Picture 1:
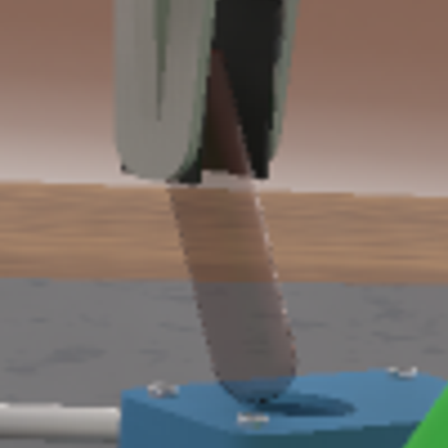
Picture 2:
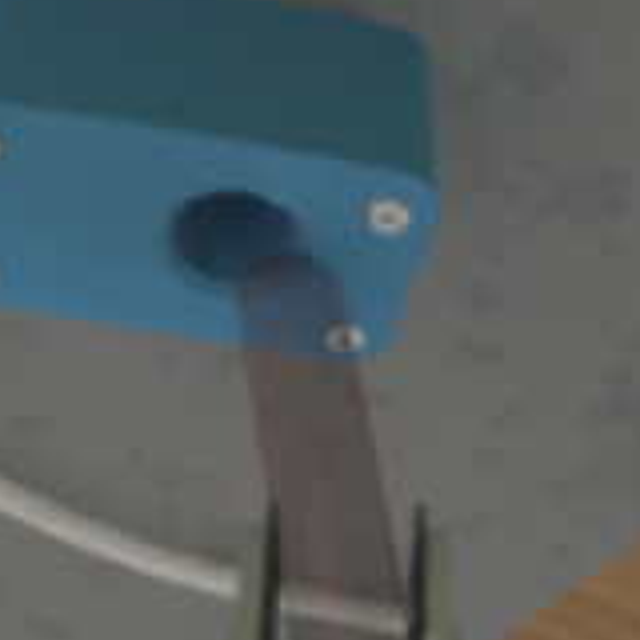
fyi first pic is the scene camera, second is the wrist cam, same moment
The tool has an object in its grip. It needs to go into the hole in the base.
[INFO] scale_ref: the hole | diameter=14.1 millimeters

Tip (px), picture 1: [264, 400]
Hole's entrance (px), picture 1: [295, 404]
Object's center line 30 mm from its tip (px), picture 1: [211, 186]
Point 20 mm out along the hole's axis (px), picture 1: [307, 259]
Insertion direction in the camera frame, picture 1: [-0.08, 0.97, 0.21]
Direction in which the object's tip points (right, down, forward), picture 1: [0.23, 0.95, 0.21]
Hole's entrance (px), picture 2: [233, 246]
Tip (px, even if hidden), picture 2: [281, 261]
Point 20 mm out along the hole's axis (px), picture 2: [218, 387]
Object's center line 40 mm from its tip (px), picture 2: [347, 614]
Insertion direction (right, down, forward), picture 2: [0.05, -0.81, 0.58]
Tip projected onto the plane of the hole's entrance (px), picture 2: [282, 255]
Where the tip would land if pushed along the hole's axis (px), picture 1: [264, 406]
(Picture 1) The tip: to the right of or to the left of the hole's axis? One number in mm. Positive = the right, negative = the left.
-4
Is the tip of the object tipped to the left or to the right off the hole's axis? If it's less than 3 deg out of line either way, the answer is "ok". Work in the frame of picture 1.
Right
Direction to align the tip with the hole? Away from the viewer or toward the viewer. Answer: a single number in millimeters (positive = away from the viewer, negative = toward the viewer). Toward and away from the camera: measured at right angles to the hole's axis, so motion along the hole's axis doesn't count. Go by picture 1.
3
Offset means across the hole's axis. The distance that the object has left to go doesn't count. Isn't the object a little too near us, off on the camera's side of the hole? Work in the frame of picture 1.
Yes
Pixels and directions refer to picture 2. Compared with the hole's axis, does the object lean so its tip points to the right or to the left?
Left
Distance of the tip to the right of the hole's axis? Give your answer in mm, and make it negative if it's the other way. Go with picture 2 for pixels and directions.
5
